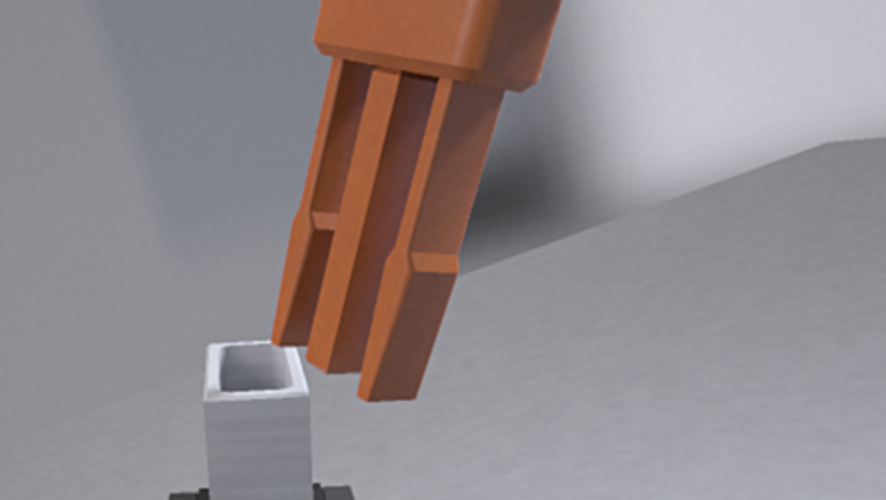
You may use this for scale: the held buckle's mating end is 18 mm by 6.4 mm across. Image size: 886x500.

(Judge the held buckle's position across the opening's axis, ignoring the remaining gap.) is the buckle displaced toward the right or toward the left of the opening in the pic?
toward the right
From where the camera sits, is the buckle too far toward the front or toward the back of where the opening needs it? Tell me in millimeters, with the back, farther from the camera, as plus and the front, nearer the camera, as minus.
-11.3 mm
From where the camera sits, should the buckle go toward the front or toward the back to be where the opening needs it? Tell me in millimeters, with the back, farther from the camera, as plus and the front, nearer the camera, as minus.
+11.3 mm
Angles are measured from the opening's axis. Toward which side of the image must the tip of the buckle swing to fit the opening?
Right
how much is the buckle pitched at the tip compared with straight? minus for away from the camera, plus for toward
-2.3°
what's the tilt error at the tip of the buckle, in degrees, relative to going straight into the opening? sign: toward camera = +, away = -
-2.3°
